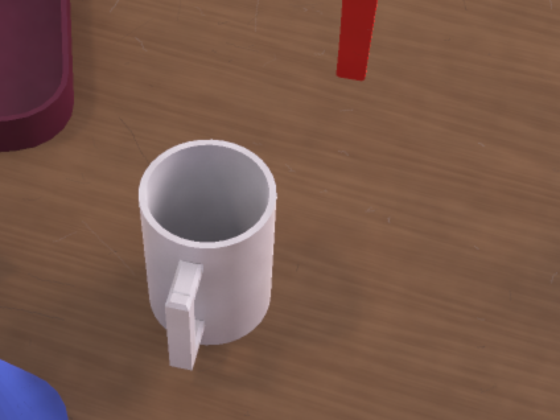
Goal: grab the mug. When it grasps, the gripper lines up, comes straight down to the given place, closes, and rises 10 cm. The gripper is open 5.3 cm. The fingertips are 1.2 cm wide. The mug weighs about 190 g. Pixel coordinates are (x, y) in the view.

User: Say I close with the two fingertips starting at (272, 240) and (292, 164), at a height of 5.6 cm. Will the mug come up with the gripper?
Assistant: No.
